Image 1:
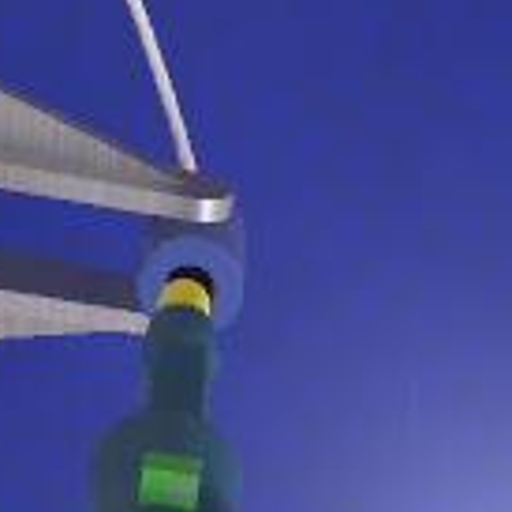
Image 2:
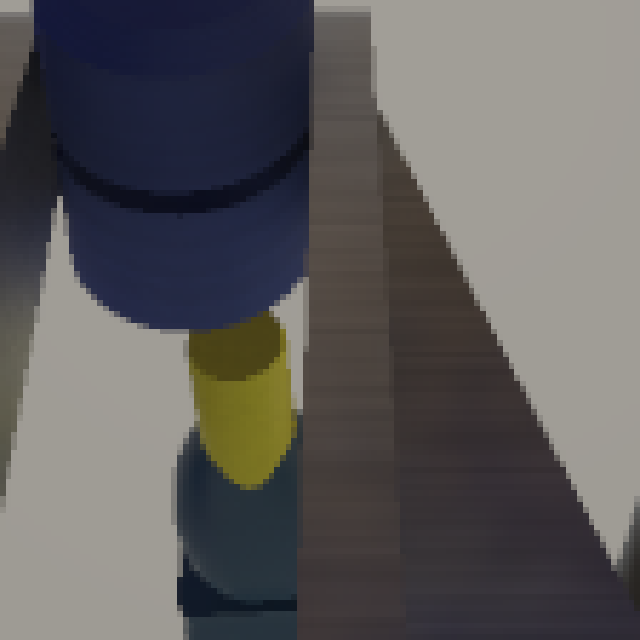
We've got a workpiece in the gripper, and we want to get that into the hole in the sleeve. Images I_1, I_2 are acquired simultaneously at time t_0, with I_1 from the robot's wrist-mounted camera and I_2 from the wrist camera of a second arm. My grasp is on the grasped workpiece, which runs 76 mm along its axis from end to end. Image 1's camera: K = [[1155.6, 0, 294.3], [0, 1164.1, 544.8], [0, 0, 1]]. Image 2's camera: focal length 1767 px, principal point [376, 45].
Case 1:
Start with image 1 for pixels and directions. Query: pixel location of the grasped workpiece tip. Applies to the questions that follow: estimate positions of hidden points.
[184, 302]
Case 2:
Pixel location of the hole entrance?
[189, 288]
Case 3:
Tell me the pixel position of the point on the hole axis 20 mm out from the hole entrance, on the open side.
[181, 346]
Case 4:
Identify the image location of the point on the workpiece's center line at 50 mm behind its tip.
[166, 471]
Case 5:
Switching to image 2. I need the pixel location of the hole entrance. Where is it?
[194, 237]
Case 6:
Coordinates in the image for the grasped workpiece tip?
[236, 341]
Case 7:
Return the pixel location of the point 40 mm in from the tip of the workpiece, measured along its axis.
[274, 627]
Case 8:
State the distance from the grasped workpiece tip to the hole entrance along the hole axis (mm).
11 mm
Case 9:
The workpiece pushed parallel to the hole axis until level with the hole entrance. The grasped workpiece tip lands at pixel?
[229, 242]
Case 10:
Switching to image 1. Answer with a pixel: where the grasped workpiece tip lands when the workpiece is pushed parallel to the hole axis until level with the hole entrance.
[188, 274]
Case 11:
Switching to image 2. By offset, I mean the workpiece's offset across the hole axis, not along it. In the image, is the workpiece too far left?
No
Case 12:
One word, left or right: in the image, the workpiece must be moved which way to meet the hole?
left
